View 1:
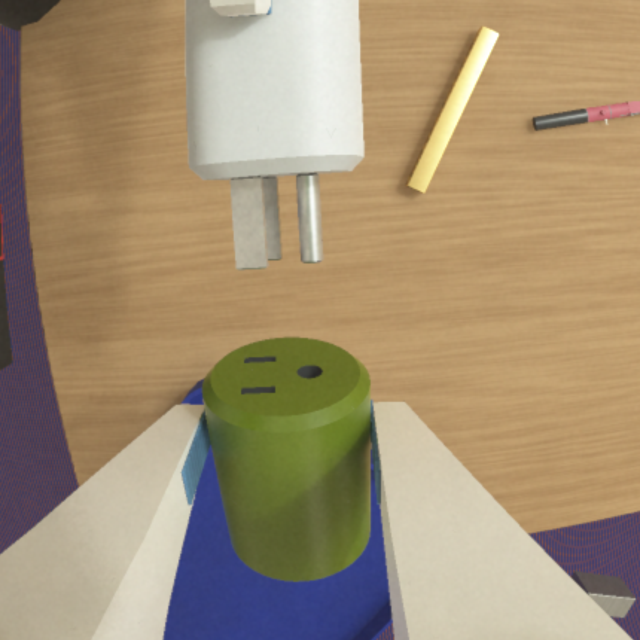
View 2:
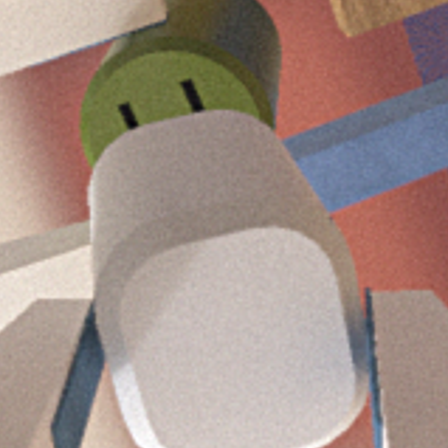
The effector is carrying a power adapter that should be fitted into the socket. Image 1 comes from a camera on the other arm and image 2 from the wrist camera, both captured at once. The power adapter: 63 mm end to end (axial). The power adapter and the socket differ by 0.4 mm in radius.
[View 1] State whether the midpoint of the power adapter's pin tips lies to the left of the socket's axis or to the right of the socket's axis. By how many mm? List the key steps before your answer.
Tip at (284, 263), socket at (282, 373)
Gap along the axis ≈ 23.3 mm
Pushed straight in, it lands at (290, 361)
Its miss has a component of 8.1 px right
Scale that way ≈ 4.53 px/mm
Offset = 8.1 / 4.53 = 1.8 mm
Answer: Right, 1.8 mm
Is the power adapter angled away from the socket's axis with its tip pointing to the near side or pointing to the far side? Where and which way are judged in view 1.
Near side
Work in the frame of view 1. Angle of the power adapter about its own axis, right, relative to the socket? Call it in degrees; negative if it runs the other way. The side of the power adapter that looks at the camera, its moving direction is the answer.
-12
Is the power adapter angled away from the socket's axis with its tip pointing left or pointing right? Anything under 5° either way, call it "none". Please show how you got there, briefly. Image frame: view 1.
Tip at (284, 263)
50 mm back along its center line: (274, 23)
If it were straight, that would be at (280, 14)
The difference has a component of 5.6 px left
At about 5.08 px/mm, that's 5.6 / 5.08 = 1.1 mm
Its back end leans asin(1.1 / 50) = 1° that way, so its tip points right
Answer: none
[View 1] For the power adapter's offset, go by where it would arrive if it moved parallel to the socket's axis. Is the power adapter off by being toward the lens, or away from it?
Away from the lens, 4.8 mm.
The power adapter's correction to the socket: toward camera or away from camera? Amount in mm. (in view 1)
Toward camera, 4.8 mm.
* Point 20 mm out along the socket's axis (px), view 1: (277, 287)
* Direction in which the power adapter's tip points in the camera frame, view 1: [0.04, 0.98, 0.19]
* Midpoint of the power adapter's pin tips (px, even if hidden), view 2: (186, 184)
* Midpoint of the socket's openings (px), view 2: (172, 133)
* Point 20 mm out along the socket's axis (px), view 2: (158, 177)
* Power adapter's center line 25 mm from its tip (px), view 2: (203, 237)
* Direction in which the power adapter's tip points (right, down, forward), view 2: [-0.27, -0.22, 0.94]
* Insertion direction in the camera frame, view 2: [-0.07, -0.33, 0.94]
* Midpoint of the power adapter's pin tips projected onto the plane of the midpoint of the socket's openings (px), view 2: (200, 132)
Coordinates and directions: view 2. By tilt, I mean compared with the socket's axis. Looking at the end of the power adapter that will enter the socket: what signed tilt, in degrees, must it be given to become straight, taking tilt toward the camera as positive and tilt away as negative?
10°
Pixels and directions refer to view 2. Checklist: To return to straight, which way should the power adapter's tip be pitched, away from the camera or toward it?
The tip should be pitched 10° toward the camera.
